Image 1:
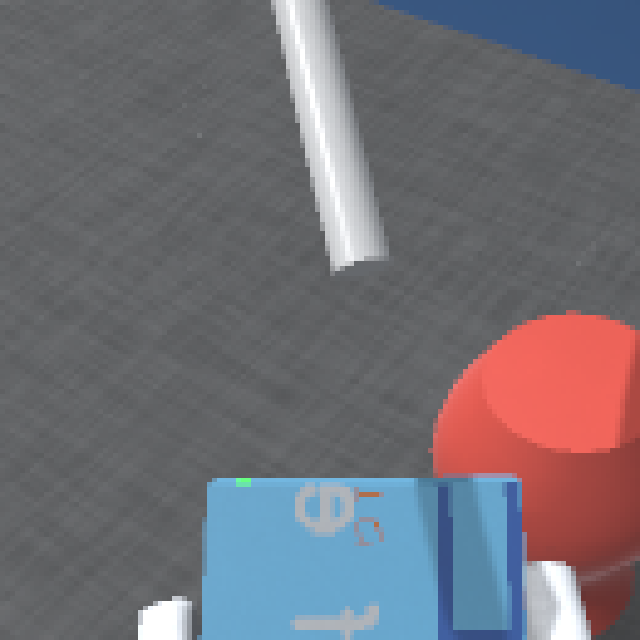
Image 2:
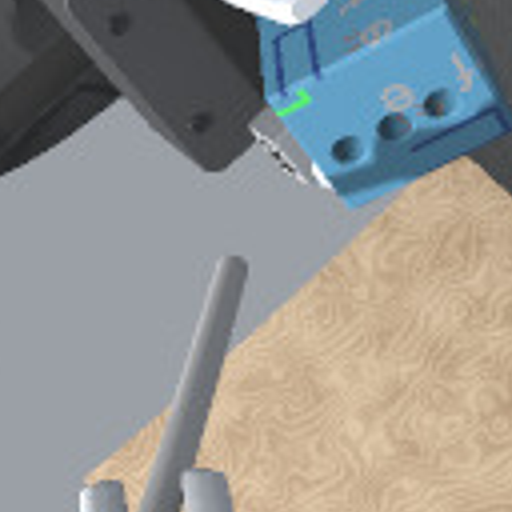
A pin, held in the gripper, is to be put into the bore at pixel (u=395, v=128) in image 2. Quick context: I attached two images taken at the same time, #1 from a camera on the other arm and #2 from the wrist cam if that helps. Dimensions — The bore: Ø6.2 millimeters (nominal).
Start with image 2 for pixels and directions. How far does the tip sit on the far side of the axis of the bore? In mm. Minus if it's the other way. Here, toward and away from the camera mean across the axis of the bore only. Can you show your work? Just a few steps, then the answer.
Image 2: tip at [232, 267], bore at [395, 128]
Image 1: tip at [362, 268], bore at [391, 503]
Let g be the gap along the axis, d the offset away from image 2's camera, and s the offset to the right in image 2
s ≈ -31.3 mm
In image 2 it looks 17.0 mm out along the axis: 0.64 g + 0.77 d + 0.1 s = 17.0
In image 1 it looks 22.1 mm out along the axis: 0.98 g + 0.08 d - 0.16 s = 22.1
Solving: g = 16.4 mm, d = 12.5 mm
Answer: 12.5

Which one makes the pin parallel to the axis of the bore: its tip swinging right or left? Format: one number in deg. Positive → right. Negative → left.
-10

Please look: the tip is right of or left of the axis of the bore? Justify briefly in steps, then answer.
Tip at [232, 267], bore at [395, 128]
Gap along the axis ≈ 16.4 mm
Pushed straight in, it lands at [230, 204]
Its miss has a component of 173.8 px left
Scale that way ≈ 5.55 px/mm
Offset = 173.8 / 5.55 = 31.3 mm
Answer: Left

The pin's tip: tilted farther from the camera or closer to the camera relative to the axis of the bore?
Farther
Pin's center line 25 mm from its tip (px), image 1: [307, 35]
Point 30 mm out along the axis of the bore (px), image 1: [390, 260]
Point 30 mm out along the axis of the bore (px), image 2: [423, 247]
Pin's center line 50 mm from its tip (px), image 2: [168, 481]
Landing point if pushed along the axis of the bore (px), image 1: [361, 437]

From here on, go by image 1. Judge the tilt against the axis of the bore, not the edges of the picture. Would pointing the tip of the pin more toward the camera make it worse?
No

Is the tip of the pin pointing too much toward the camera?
No
